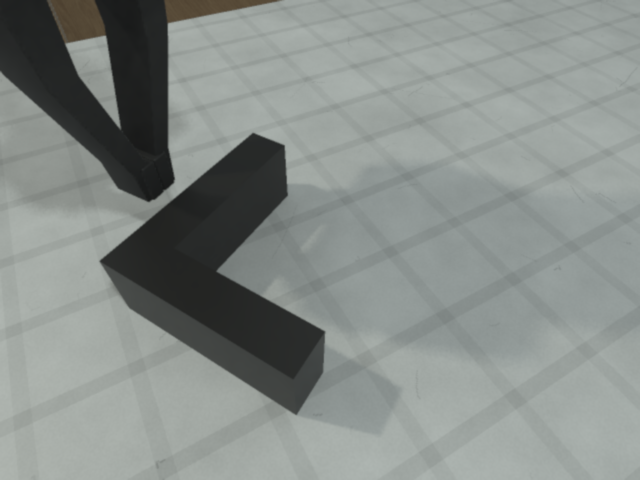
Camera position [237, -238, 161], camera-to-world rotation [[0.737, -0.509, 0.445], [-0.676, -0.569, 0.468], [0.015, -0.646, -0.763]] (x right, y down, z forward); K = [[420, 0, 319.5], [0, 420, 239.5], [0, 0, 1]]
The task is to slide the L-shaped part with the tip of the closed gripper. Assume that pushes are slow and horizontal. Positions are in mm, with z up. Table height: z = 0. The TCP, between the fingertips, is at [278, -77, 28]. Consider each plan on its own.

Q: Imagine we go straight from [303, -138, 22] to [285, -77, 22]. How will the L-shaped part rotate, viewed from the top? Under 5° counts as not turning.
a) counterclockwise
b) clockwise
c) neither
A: a

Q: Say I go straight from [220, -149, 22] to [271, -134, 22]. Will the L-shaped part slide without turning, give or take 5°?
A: Yes.

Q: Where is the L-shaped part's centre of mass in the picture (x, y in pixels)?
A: [219, 261]

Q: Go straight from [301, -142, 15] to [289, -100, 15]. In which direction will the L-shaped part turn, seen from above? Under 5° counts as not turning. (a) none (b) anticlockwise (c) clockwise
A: b

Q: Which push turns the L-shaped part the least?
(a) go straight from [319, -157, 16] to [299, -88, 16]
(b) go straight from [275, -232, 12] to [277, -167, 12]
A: (b)
